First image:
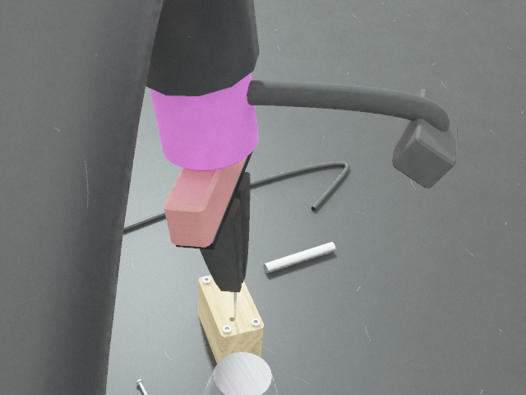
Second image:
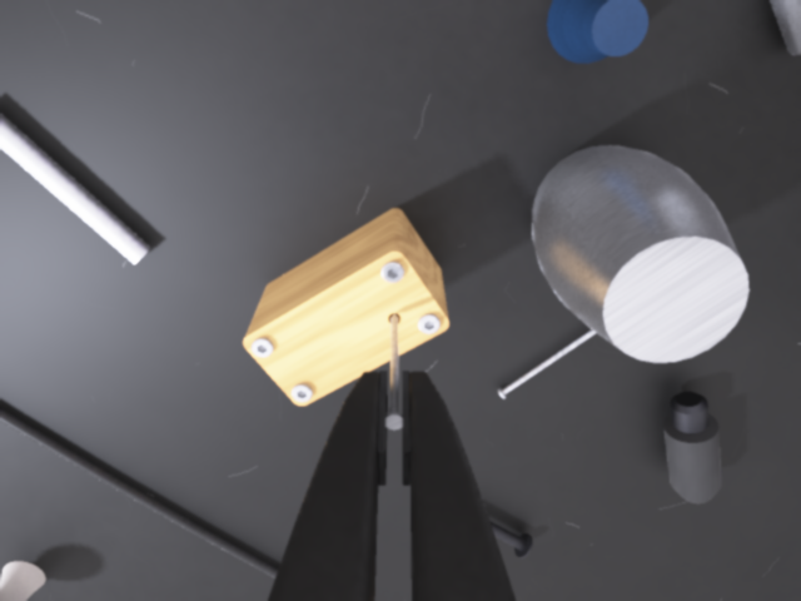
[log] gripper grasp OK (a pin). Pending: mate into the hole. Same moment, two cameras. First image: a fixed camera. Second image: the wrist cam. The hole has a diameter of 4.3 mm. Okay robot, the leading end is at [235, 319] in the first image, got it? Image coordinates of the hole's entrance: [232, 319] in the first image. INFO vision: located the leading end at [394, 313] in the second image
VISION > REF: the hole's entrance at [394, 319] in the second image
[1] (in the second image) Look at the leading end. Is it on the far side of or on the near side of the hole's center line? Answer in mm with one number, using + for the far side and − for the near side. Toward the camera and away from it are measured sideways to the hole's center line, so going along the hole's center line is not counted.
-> -2
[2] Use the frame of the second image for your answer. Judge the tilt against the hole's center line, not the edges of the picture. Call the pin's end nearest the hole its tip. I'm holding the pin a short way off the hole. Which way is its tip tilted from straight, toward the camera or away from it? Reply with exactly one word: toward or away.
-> toward
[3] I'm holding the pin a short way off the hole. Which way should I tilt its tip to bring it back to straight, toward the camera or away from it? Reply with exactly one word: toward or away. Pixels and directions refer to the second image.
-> away
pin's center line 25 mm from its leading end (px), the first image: [235, 295]
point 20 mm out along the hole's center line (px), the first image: [233, 300]
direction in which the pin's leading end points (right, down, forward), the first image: [-0.03, 0.77, 0.63]
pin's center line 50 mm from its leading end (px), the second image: [394, 418]
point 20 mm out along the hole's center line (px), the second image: [394, 353]
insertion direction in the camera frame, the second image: [0.00, -0.47, 0.88]
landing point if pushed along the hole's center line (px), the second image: [394, 313]
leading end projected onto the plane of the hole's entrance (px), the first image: [235, 319]
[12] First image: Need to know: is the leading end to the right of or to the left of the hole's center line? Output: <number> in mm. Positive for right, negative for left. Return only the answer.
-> 2
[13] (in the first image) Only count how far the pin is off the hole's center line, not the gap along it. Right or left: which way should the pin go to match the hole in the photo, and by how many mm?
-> Left, 2 mm
